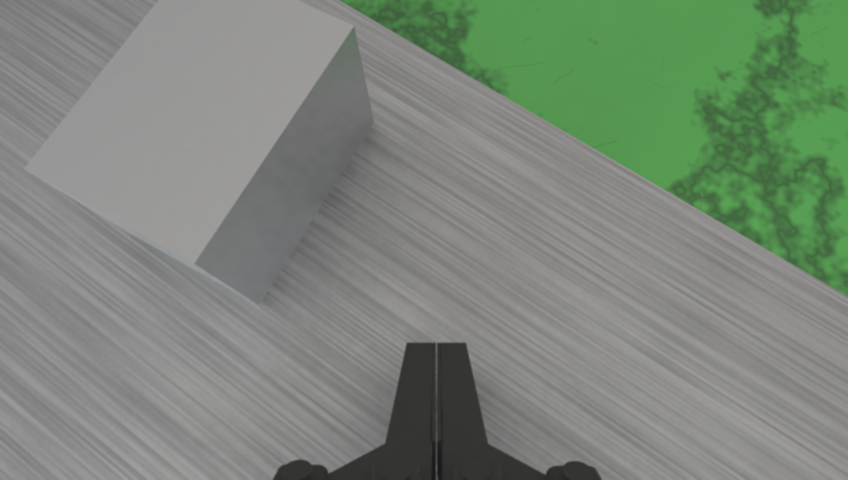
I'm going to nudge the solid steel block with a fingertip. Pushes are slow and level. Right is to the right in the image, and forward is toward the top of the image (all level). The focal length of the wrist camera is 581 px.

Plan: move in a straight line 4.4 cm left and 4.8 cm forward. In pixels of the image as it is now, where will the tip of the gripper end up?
[262, 180]

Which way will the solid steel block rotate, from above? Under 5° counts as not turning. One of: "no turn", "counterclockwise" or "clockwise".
no turn
